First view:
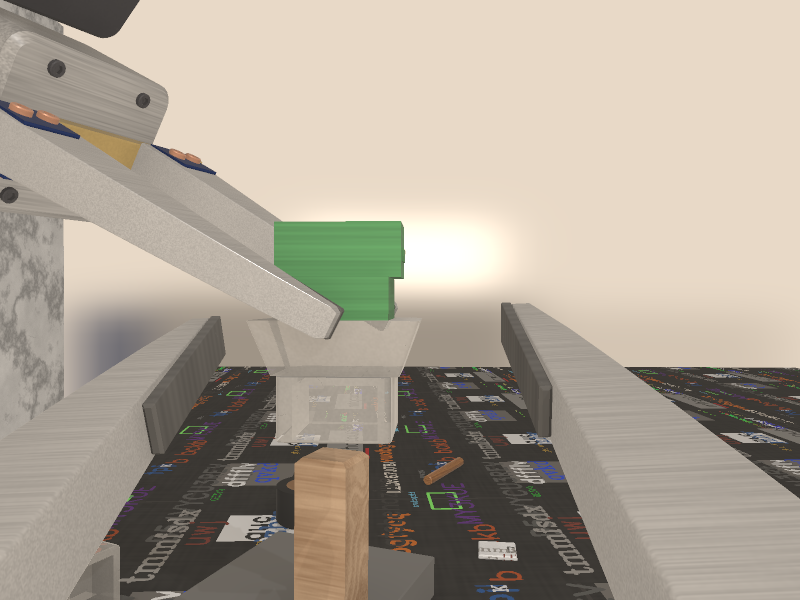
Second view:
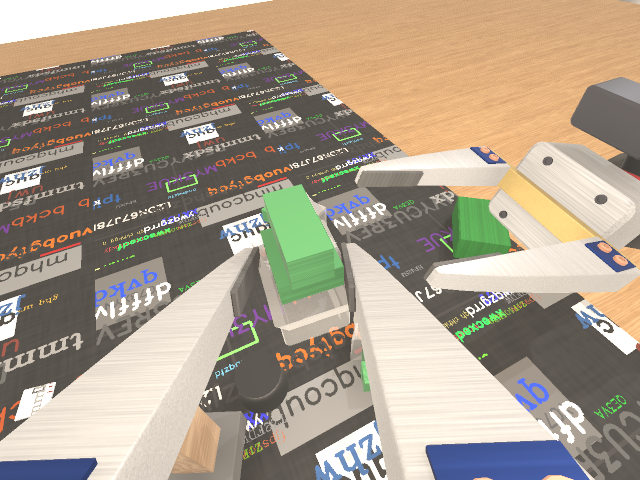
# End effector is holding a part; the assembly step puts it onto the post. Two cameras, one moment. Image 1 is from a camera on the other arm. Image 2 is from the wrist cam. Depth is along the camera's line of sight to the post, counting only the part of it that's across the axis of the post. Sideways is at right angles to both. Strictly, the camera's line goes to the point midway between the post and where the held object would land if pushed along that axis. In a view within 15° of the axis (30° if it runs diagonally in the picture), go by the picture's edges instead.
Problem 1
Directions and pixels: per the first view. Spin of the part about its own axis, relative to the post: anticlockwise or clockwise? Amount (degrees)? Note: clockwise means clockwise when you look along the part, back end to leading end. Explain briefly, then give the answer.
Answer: Across its leading end, its midline runs from (287, 431) to (394, 432)
Matched to the post, that would run from (293, 427) to (391, 436)
So it's rolled about 18° anticlockwise
So: 18° anticlockwise

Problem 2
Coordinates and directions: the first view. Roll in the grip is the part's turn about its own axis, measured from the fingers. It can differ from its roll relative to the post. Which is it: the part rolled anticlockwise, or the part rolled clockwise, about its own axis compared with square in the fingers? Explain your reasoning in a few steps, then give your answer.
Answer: Across its leading end, its midline runs from (287, 431) to (394, 432)
Square in the fingers, that would run from (293, 427) to (391, 436)
So it's rolled about 18° anticlockwise
So: Anticlockwise

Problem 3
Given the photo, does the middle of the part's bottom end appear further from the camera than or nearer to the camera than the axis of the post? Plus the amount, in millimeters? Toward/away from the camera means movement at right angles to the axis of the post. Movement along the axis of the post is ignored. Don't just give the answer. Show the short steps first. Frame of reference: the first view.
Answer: The first view: leading end at (340, 431), post at (332, 454)
The second view: leading end at (309, 307), post at (155, 420)
Let g be the gap along the axis, d the offset away from the first view's camera, and s the offset to the right in the first view
s ≈ 2.5 mm
In the first view it looks 5.8 mm out along the axis: 0.97 g + 0.25 d = 5.8
In the second view it looks -64.8 mm across the axis (down is positive): 0.83 d - 0.56 s = -64.8
Solving: g = 25.7 mm, d = -76.4 mm
So: 76.4 mm nearer
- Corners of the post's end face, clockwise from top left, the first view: (302, 457), (323, 447), (362, 451), (343, 462)
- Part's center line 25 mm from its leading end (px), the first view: (341, 337)
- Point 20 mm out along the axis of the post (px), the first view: (333, 402)
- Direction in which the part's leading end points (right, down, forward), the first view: [0.00, 1.00, 0.00]
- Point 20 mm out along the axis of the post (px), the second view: (134, 405)
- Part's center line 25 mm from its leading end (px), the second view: (303, 274)
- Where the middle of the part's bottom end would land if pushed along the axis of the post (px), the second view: (312, 334)
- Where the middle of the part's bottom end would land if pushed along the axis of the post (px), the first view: (340, 528)
